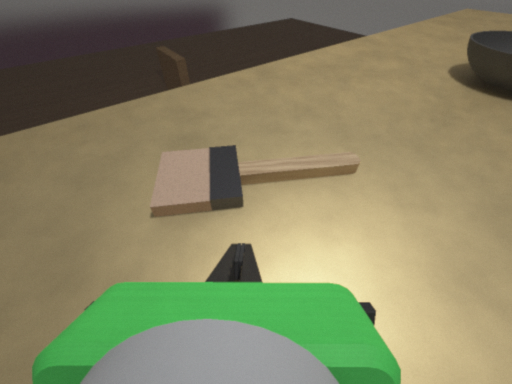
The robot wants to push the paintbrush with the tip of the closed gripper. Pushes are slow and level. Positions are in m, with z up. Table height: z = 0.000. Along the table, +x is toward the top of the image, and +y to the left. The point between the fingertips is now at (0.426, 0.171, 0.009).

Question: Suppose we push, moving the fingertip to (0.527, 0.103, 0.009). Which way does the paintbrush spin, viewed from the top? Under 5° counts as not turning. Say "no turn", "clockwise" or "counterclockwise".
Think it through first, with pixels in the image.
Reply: The push goes from (241, 251) to (317, 156).
In the image, it goes mostly up.
The center of mass is at (233, 173).
The push's line passes right of the center of mass.
Pushing up, right of the center of mass, turns it counterclockwise.
Answer: counterclockwise

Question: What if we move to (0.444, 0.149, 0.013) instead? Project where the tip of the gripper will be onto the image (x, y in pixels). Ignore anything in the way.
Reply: (273, 225)
